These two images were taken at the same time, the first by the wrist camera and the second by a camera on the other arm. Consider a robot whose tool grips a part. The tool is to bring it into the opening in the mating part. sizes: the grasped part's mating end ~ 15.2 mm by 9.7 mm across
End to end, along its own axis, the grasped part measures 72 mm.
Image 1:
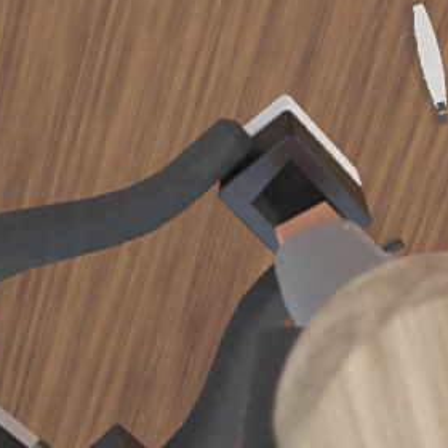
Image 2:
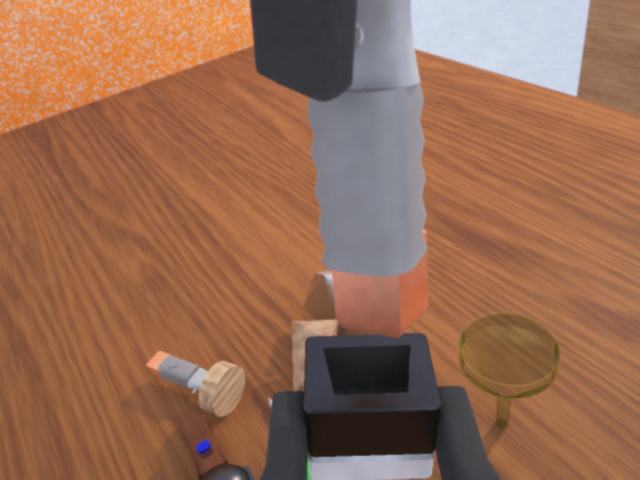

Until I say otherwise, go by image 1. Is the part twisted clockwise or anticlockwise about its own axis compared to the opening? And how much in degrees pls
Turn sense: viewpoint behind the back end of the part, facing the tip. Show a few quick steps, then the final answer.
Across its tip, its midline runs from (285, 255) to (330, 239)
Matched to the opening, that would run from (290, 264) to (325, 230)
So it's rolled about 26° clockwise
=> clockwise, 26 deg
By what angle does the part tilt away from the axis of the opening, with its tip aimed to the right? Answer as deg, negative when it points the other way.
-10
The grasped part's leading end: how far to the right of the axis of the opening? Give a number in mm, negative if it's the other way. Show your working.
Tip at (308, 247), opening at (296, 208)
Gap along the axis ≈ 12.6 mm
Pushed straight in, it lands at (302, 214)
Its miss has a component of 5.2 px to the right
Scale that way ≈ 5.31 px/mm
Offset = 5.2 / 5.31 = 1.0 mm
=> 1.0
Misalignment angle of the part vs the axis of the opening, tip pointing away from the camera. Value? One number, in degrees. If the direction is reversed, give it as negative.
10
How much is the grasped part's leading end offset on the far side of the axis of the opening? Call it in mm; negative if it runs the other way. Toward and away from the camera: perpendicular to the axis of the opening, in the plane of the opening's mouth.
1.4
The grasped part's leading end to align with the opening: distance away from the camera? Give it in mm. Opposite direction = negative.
-1.4
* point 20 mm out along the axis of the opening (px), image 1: (304, 263)
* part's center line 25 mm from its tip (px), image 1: (346, 298)
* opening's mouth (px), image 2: (368, 368)
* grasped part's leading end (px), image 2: (378, 320)
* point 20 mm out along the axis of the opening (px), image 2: (369, 290)
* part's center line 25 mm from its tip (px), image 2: (370, 185)
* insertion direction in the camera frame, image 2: [0.04, 0.80, 0.59]
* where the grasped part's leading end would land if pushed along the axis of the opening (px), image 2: (377, 368)
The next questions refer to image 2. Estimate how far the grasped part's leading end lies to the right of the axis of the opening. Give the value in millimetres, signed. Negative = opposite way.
1.7
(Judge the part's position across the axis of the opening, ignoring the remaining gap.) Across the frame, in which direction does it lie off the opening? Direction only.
right
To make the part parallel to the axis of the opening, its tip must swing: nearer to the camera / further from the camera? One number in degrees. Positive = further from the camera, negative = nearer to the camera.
13
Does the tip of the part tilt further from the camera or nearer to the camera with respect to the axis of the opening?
nearer
